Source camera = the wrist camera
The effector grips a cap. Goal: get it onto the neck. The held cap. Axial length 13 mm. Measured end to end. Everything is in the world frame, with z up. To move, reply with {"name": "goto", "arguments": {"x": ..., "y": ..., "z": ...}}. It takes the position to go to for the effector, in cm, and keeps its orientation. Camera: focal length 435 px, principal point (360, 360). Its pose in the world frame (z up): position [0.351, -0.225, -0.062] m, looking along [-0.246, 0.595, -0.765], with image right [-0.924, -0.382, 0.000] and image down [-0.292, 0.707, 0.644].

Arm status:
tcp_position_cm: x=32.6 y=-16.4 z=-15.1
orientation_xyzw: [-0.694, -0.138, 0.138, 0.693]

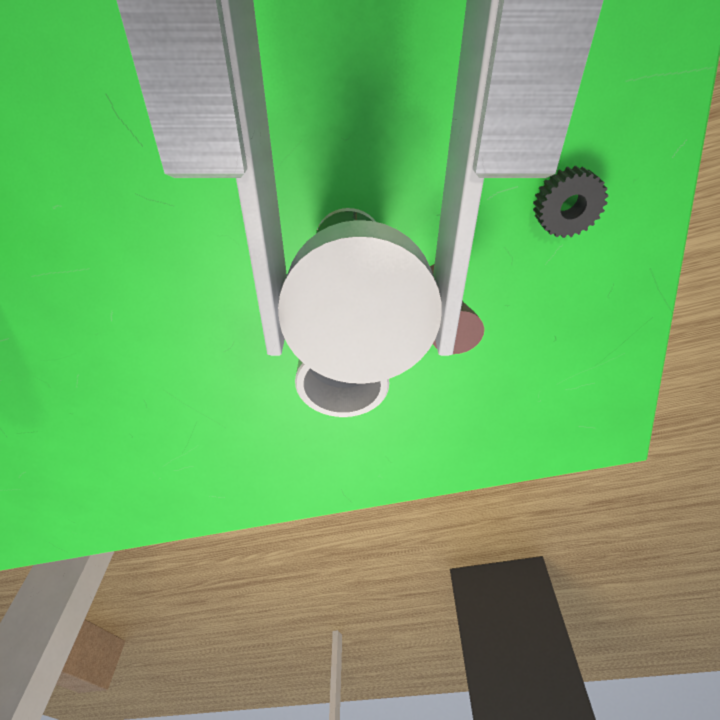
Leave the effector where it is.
{"name": "goto", "arguments": {"x": 32.6, "y": -16.4, "z": -15.1}}
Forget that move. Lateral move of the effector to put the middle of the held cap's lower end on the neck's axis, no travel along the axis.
{"name": "goto", "arguments": {"x": 31.6, "y": -12.3, "z": -15.1}}
